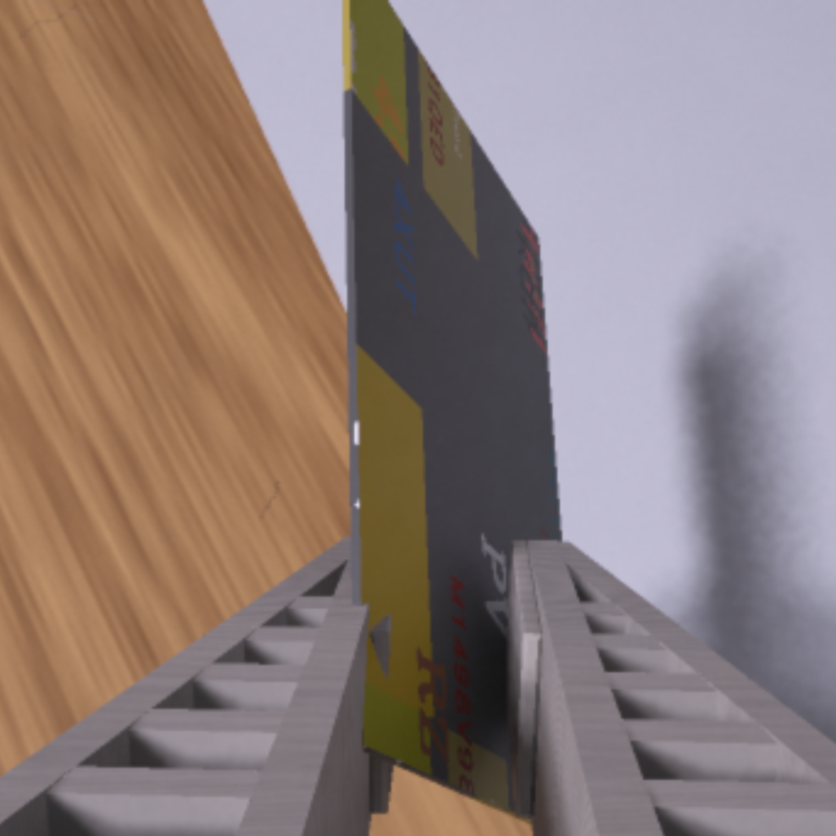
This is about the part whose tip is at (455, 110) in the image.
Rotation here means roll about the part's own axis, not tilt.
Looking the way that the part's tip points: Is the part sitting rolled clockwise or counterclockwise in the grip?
Counterclockwise
